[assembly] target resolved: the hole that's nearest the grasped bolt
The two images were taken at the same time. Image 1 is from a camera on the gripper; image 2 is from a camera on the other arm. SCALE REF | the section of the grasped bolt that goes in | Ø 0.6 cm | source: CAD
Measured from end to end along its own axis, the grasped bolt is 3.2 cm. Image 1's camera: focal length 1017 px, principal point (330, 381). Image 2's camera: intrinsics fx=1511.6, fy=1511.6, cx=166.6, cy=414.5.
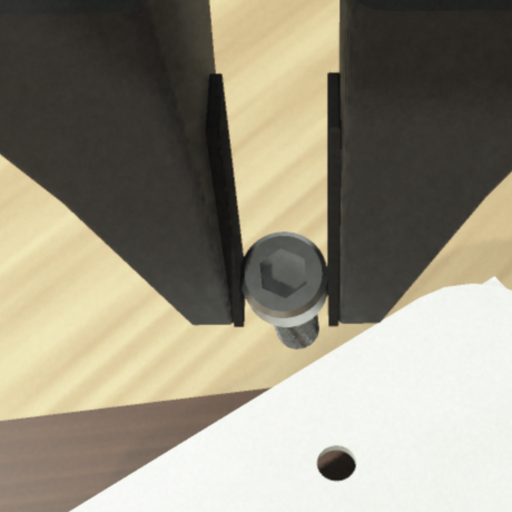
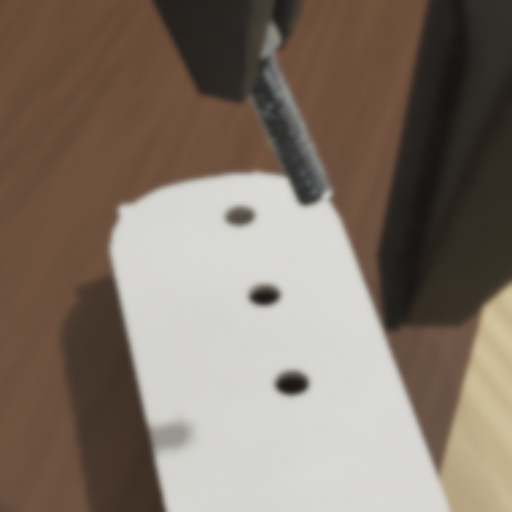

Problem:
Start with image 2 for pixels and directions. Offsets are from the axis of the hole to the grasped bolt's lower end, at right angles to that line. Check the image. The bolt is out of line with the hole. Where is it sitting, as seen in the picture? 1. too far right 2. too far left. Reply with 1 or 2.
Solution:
1
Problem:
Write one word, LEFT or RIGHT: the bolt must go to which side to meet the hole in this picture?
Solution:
LEFT
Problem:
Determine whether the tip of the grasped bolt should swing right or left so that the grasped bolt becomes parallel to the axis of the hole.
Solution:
left
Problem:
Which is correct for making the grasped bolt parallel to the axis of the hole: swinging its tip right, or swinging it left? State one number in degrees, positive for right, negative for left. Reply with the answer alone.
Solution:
-21
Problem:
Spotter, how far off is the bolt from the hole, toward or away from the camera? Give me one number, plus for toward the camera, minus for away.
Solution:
-4.4 mm
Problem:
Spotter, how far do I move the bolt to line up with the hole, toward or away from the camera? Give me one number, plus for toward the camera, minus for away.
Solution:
+4.4 mm
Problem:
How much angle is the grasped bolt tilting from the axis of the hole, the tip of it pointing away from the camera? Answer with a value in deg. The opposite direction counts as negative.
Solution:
-10
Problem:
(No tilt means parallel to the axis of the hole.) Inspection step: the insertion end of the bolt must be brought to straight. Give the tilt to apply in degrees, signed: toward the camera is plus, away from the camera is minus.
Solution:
-10°
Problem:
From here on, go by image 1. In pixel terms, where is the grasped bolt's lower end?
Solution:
(297, 328)
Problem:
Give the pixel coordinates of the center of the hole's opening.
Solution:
(336, 463)
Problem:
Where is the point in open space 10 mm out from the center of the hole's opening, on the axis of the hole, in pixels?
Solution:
(336, 435)
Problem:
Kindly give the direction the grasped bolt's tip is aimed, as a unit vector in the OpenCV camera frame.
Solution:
[0.02, 0.13, 0.99]
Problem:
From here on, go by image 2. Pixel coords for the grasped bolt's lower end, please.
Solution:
(314, 196)
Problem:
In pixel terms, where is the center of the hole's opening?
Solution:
(291, 382)
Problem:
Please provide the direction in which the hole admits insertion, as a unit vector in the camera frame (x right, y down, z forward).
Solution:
[0.06, 0.67, 0.74]
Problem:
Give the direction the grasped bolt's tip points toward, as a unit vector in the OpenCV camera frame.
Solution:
[0.41, 0.74, 0.54]
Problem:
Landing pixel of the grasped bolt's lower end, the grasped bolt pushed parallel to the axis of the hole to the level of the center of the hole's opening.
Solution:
(312, 364)
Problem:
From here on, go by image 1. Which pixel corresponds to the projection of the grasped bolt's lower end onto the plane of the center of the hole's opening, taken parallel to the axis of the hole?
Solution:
(304, 454)
